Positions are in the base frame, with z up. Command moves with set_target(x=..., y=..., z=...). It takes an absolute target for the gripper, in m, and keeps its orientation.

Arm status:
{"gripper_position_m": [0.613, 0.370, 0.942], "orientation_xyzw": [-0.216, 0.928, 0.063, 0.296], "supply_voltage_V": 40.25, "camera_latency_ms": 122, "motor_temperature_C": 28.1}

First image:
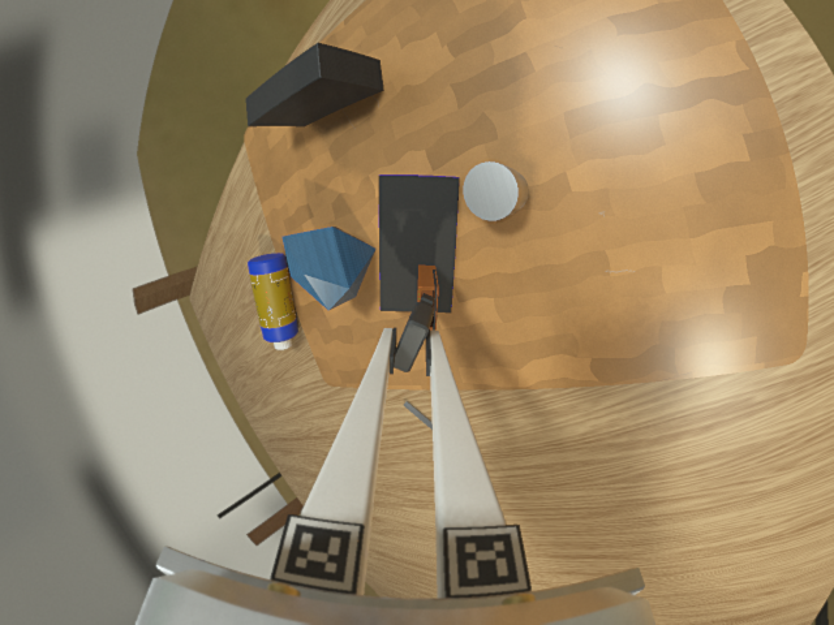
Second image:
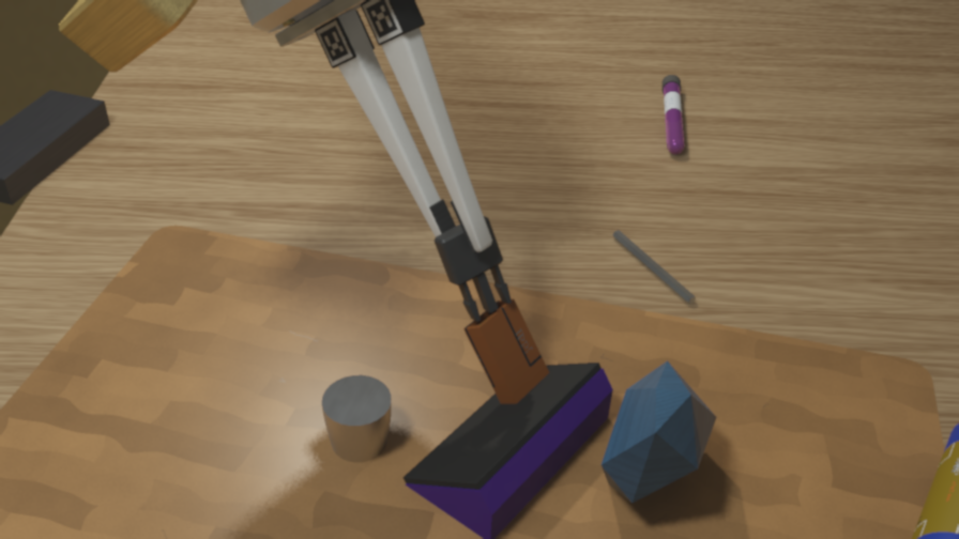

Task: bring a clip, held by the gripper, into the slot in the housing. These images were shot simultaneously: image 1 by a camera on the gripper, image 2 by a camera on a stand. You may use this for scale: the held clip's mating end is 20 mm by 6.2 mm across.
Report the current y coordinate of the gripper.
0.370

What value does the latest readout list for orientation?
[-0.216, 0.928, 0.063, 0.296]
